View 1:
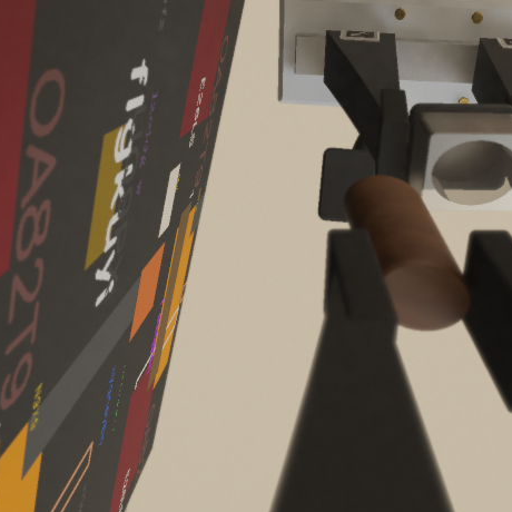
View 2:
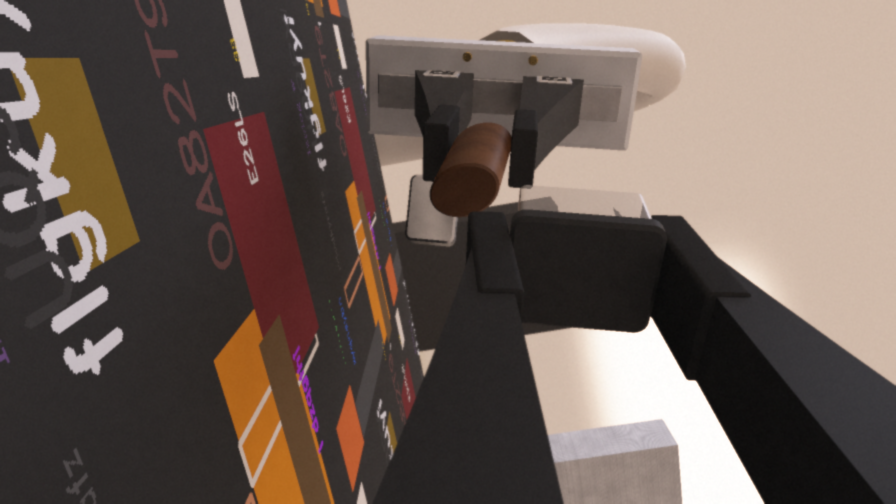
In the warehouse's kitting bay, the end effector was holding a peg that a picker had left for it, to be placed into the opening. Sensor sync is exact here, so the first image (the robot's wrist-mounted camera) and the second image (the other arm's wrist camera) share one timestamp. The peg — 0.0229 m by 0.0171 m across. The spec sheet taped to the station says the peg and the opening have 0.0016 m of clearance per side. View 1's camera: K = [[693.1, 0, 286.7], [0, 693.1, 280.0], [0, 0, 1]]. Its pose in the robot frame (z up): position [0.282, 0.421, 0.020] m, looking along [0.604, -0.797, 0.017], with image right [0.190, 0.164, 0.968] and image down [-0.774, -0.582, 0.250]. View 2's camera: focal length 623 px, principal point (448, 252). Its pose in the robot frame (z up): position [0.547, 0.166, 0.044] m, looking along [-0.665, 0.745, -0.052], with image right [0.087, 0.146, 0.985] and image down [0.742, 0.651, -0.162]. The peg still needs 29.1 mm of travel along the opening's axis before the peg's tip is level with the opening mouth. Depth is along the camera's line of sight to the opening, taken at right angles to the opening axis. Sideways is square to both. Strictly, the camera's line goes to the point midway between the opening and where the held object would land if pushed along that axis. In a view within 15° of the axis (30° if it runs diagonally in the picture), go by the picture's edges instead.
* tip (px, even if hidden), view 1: (384, 207)
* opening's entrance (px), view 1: (475, 173)
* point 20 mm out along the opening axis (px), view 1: (495, 202)
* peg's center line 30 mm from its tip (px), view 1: (413, 274)
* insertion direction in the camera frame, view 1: [-0.03, -0.52, 0.85]
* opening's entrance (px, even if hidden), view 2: (575, 233)
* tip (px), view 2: (463, 191)
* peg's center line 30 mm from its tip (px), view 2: (478, 155)
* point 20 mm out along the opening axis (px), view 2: (571, 203)
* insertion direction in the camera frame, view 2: [-0.12, 0.45, -0.88]
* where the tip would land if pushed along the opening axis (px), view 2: (452, 232)
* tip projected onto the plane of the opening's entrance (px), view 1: (368, 164)
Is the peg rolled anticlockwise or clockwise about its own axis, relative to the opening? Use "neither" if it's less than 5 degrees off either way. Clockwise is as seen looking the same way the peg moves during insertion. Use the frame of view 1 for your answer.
clockwise
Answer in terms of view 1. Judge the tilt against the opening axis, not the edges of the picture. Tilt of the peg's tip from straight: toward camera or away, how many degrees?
Toward, 5°
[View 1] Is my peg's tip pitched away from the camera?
No.
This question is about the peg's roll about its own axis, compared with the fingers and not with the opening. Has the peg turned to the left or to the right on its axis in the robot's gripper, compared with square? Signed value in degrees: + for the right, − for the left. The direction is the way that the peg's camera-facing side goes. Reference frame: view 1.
30
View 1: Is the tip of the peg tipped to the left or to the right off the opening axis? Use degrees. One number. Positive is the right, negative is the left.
-1
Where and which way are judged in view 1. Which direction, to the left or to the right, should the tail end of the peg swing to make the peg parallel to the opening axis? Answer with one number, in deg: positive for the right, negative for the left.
-1
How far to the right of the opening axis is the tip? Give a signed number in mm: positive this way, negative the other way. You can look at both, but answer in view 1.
-25.5
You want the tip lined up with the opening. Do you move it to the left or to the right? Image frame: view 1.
right
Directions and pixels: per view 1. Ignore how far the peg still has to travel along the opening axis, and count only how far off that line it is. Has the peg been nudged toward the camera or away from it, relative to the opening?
Toward it
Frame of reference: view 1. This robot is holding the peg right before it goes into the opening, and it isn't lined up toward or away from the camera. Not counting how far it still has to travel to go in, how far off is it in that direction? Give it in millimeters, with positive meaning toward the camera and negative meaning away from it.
+19.1 mm
